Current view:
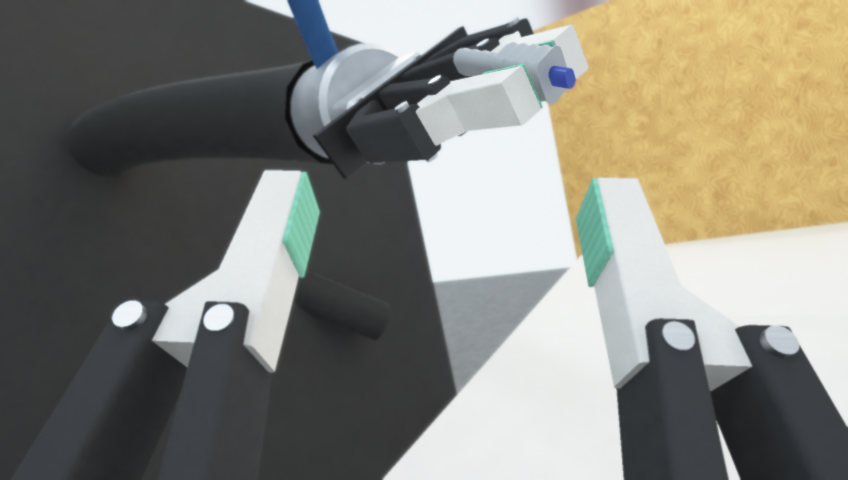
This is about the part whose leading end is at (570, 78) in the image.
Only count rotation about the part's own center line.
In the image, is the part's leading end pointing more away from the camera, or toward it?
Toward
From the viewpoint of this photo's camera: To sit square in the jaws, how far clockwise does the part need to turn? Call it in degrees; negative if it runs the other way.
8.9
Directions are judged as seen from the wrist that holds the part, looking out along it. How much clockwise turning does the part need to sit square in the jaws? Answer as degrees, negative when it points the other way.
-8.9
